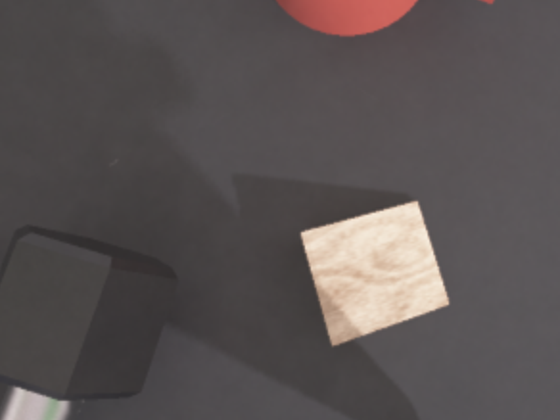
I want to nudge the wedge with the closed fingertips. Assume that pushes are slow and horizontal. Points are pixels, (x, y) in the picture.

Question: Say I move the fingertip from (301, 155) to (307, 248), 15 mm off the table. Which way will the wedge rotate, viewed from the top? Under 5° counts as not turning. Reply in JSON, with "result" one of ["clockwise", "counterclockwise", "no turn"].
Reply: {"result": "counterclockwise"}

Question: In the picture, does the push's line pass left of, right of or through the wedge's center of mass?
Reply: Left of it

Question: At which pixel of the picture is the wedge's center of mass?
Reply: (362, 273)

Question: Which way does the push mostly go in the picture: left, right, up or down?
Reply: down
